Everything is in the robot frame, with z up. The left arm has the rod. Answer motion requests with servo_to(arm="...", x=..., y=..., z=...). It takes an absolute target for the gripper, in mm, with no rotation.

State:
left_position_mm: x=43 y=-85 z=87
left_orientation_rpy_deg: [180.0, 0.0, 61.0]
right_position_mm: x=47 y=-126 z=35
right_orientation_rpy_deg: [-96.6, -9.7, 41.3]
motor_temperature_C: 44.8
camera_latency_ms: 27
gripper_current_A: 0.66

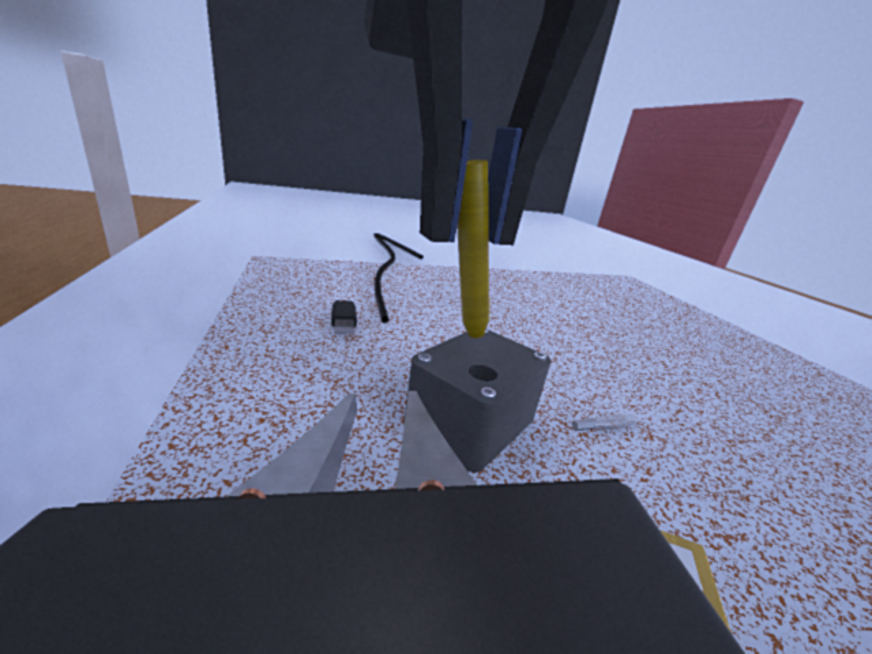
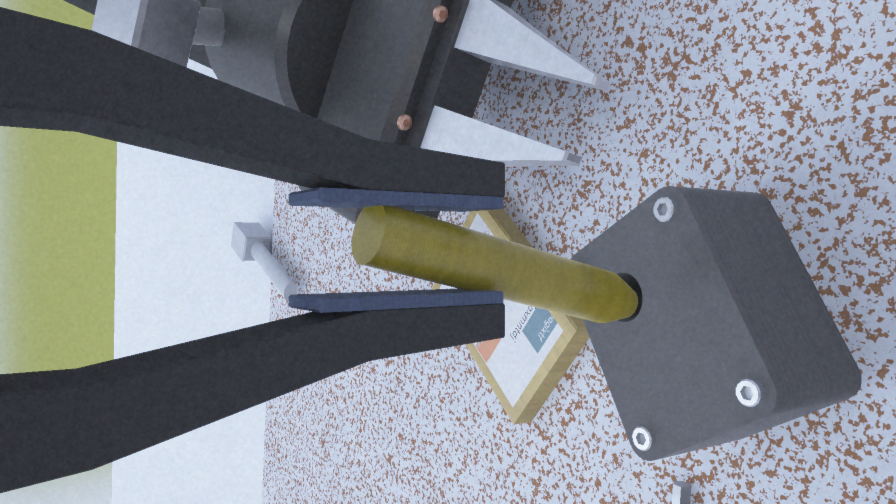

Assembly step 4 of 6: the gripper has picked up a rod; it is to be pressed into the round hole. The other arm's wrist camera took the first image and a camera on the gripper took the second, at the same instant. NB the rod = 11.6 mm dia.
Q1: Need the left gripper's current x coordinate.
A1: 43 mm
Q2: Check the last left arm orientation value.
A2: [180.0, 0.0, 61.0]
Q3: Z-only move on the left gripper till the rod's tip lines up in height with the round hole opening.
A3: servo_to(arm="left", x=43, y=-85, z=75)
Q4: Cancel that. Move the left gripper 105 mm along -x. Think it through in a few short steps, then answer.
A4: Now at x=43 y=-85 z=87
Move by x=-105 y=0 z=0
x: 43 - 105 = -62
y: -85 + 0 = -85
z: 87 + 0 = 87
So: servo_to(arm="left", x=-62, y=-85, z=87)
